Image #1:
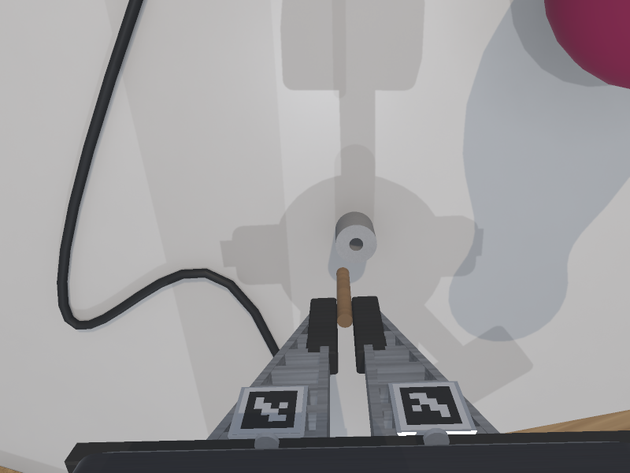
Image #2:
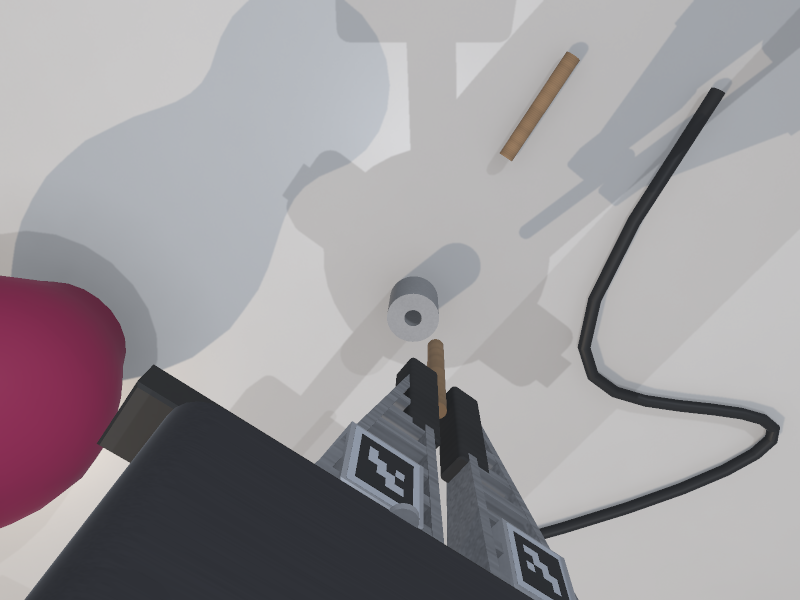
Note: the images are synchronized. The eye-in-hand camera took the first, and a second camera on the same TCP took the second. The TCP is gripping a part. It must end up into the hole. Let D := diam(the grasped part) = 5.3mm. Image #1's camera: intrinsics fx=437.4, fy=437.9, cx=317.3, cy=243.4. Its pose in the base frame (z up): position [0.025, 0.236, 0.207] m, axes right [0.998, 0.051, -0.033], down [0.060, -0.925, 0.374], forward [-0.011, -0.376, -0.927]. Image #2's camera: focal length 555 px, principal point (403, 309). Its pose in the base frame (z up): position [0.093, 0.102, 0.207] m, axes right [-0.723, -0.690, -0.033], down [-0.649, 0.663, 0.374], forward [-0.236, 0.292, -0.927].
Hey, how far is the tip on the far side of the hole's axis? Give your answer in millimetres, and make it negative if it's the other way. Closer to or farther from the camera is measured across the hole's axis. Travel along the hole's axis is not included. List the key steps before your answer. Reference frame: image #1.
Image #1: tip at (342, 273), hole at (356, 244)
Image #2: tip at (435, 346), hole at (413, 318)
Let g be the gap along the axis, d the offset away from image #1's camera, and s the offset to the right in image #1
s ≈ -7.0 mm
In image #1 it looks 11.2 mm out along the axis: 0.38 g + 0.92 d + 0.04 s = 11.2
In image #2 it looks 9.0 mm out along the axis: 0.39 g - 0.78 d - 0.5 s = 9.0
Solving: g = 21.4 mm, d = 3.6 mm
Answer: 3.6
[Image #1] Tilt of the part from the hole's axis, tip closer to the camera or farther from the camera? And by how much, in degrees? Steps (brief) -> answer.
If it were straight, the part would be seen about 26° from end-on
It's seen about 25° from end-on
Its tail end leans 26 - 25 = 1° closer to the camera, so its tip points farther from the camera
Answer: 1° farther
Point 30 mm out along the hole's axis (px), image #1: (359, 272)
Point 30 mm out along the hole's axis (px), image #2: (411, 355)
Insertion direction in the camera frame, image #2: [0.03, -0.37, 0.93]
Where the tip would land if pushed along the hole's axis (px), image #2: (434, 320)
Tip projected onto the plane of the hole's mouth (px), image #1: (341, 253)
